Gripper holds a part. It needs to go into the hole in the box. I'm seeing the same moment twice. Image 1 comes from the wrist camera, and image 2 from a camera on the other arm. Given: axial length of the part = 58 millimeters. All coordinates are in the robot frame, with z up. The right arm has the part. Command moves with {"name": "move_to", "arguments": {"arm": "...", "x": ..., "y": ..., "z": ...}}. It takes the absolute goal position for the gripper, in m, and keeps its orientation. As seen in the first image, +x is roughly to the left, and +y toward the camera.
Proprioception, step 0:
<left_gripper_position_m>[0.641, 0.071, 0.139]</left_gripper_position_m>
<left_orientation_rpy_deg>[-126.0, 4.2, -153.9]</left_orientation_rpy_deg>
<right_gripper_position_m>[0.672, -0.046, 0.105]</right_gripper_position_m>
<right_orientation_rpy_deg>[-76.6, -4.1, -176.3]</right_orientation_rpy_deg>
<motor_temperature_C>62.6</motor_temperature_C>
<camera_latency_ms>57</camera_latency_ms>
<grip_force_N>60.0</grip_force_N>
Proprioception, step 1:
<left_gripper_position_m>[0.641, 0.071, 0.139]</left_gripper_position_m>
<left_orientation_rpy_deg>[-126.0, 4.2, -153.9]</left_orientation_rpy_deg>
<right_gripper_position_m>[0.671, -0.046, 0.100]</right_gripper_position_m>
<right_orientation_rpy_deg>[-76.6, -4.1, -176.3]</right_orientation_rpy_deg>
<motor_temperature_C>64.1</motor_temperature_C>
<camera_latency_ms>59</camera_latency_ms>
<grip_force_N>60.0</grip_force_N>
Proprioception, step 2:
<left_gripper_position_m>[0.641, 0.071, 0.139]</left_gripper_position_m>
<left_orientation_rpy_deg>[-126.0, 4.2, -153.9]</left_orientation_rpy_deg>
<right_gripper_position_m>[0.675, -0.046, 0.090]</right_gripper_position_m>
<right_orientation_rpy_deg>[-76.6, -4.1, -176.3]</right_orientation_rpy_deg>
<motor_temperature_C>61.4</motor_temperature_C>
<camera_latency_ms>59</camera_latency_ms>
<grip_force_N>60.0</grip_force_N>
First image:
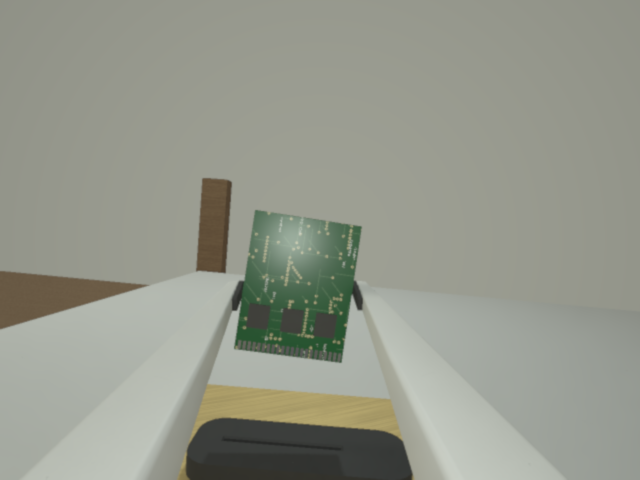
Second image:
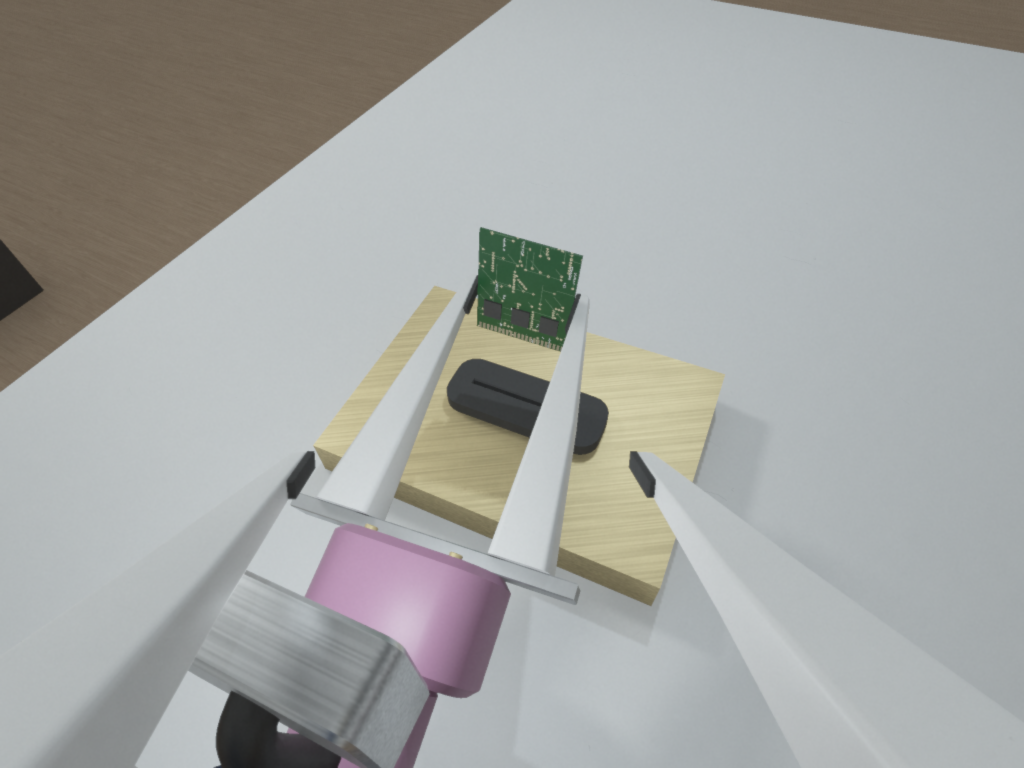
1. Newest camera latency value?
59 ms
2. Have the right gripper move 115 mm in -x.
{"name": "move_to", "arguments": {"arm": "right", "x": 0.560, "y": -0.046, "z": 0.090}}
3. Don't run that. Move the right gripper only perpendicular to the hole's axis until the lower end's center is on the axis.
{"name": "move_to", "arguments": {"arm": "right", "x": 0.674, "y": -0.034, "z": 0.090}}
